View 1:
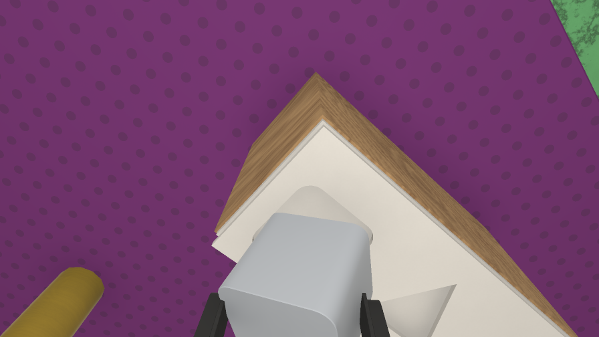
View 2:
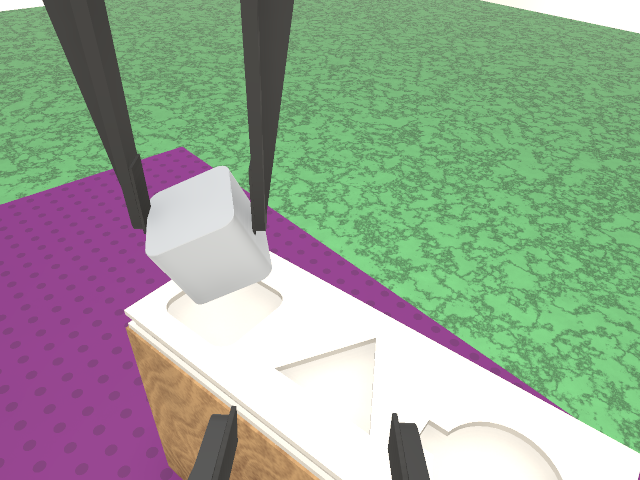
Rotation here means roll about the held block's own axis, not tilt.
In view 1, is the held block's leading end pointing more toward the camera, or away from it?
Away
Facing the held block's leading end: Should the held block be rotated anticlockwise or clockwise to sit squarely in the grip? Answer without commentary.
Anticlockwise
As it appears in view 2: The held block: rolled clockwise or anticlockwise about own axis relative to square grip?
Anticlockwise
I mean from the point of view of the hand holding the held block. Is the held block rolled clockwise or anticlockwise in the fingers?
Anticlockwise
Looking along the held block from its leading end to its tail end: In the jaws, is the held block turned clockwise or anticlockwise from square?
Clockwise
